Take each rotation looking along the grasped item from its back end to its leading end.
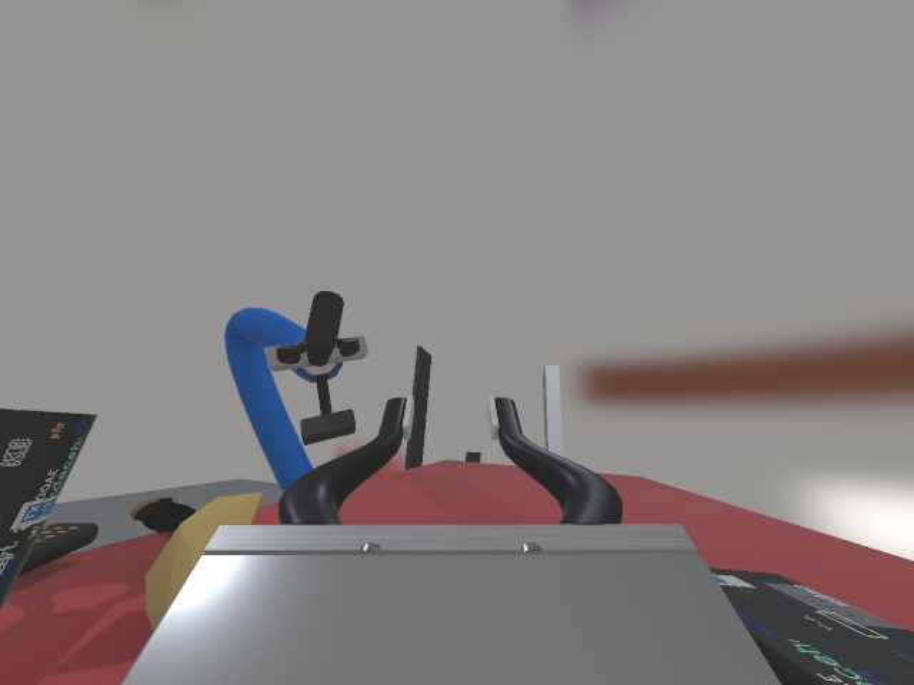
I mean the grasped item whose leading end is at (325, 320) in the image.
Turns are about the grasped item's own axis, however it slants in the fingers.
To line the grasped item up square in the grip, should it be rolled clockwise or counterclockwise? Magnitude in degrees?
18 degrees clockwise
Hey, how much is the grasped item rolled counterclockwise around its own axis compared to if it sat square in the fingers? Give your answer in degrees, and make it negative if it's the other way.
+18
